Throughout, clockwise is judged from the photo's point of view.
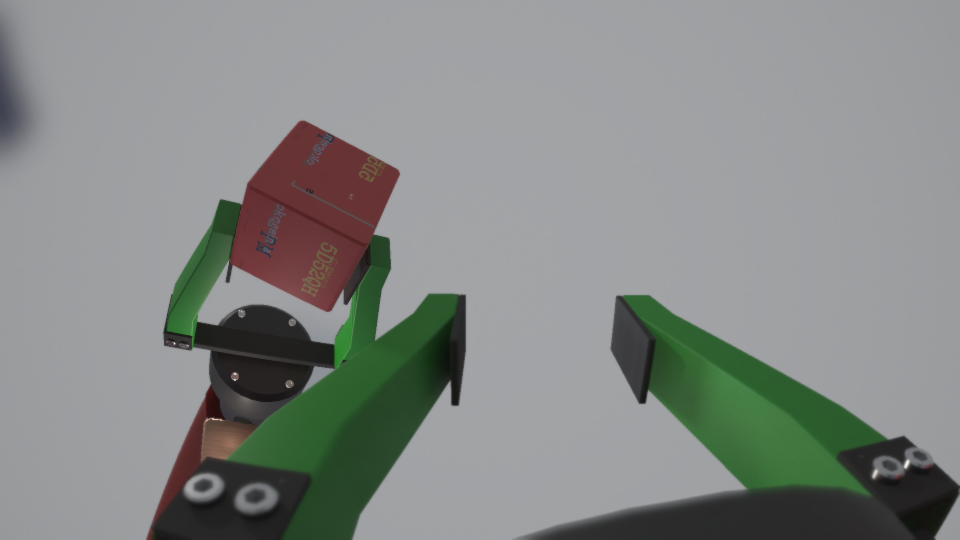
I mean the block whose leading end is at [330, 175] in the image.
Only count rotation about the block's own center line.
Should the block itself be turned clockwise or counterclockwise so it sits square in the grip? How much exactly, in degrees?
counterclockwise, 19°
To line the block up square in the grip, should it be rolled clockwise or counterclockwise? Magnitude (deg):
counterclockwise, 19°
